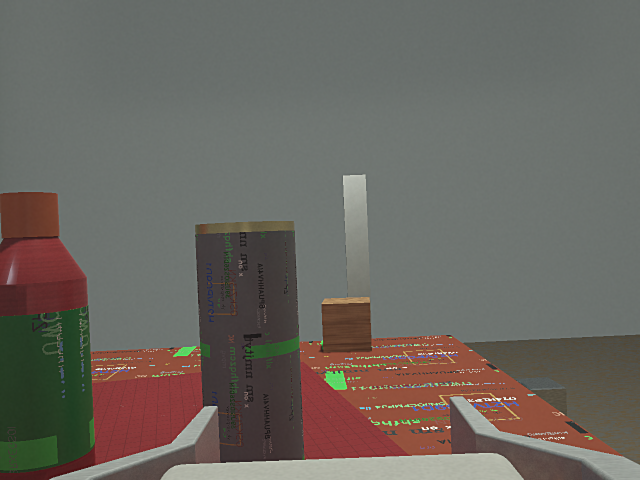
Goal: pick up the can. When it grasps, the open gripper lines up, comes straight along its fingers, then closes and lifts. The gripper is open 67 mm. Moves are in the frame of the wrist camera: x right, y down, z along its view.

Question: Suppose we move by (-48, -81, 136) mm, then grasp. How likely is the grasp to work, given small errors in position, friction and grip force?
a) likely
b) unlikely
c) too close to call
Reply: b

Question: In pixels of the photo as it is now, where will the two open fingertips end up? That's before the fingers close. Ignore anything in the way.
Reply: (174, 198) and (301, 193)

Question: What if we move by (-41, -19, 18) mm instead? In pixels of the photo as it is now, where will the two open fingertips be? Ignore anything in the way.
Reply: (101, 366) and (309, 358)

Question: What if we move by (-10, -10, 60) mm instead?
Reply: (221, 363) and (391, 357)
